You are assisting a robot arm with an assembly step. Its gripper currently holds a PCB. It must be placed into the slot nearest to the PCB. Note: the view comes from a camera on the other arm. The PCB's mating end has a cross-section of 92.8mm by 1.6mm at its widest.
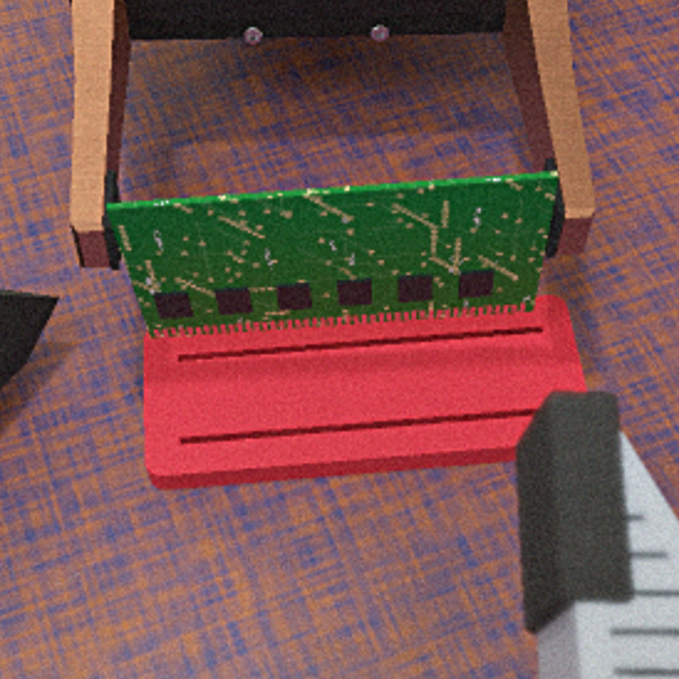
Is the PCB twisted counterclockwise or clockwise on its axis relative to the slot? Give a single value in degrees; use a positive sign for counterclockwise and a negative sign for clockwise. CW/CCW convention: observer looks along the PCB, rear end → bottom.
-2
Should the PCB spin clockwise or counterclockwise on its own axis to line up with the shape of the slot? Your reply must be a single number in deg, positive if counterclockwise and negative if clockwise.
2
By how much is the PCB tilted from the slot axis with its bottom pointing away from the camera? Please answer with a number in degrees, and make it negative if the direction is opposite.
4
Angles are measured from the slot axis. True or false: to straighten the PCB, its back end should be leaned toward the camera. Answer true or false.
false
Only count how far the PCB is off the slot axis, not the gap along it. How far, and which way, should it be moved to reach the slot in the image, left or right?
5.0 mm right
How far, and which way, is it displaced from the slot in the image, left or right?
5.0 mm left
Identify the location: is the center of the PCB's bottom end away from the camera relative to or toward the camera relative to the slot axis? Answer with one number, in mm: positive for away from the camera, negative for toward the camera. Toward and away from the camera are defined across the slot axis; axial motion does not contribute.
-4.3
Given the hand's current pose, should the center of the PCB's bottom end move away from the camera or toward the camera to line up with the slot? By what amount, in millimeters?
away, 4.3 mm
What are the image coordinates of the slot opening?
[361, 342]
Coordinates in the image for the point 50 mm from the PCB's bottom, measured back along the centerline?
[331, 194]
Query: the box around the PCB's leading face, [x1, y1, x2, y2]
[160, 307, 523, 338]
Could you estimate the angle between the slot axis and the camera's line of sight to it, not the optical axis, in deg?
34°
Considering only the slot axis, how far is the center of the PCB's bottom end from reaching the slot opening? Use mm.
15.0 mm
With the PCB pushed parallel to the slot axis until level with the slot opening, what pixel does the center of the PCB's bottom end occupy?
[341, 356]
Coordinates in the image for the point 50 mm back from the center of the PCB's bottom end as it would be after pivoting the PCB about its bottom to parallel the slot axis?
[340, 182]
